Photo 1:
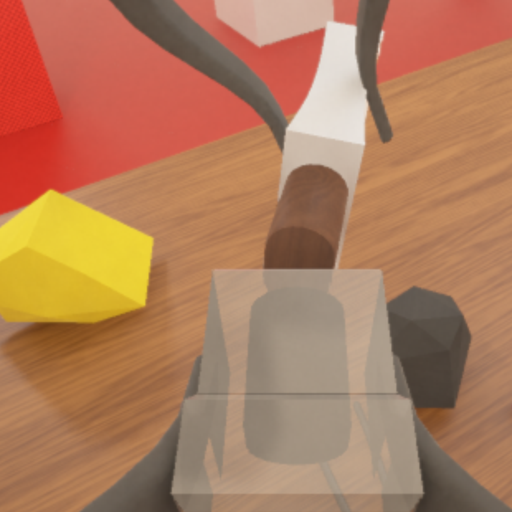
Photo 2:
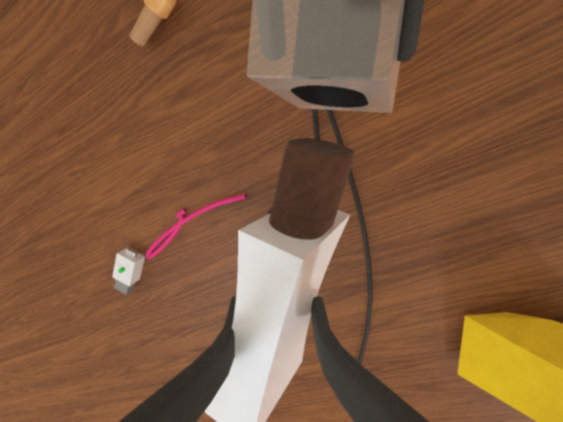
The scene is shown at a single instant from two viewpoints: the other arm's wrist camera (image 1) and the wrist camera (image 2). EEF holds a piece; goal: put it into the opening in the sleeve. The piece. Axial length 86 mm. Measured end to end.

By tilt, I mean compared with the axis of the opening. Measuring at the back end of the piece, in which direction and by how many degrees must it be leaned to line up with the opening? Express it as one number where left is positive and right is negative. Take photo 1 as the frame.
+10°

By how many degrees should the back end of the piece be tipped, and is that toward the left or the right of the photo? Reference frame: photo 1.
10°, toward the left.

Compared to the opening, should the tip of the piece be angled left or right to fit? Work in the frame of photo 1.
Right.

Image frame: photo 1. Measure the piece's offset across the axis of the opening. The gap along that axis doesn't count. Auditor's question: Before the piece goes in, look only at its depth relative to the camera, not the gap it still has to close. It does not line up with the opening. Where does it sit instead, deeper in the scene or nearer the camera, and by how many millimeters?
Nearer the camera, 2.2 mm

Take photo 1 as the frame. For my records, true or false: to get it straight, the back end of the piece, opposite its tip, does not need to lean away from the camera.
True

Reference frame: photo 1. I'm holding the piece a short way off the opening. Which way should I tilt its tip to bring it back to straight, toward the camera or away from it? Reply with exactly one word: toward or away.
away

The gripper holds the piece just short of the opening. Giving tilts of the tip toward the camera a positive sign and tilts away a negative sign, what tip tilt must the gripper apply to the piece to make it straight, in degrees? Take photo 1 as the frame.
-10°
